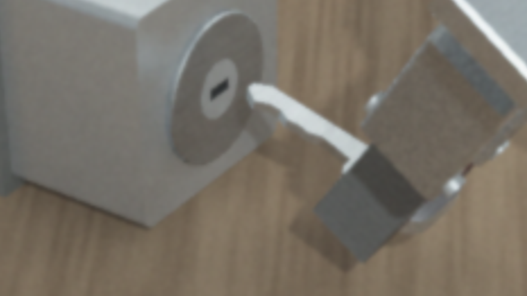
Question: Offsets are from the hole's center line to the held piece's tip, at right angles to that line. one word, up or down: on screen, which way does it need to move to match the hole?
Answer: down
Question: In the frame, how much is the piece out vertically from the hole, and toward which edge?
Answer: 1.7 mm, toward the top edge
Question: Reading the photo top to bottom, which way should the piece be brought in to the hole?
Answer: Toward the bottom
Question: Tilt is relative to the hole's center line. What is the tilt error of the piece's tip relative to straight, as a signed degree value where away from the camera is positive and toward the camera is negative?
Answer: -10°
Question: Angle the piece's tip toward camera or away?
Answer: away
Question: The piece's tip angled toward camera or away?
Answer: toward
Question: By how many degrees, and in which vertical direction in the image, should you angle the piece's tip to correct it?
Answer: 12° down
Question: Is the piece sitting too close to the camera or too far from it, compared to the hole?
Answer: Too close
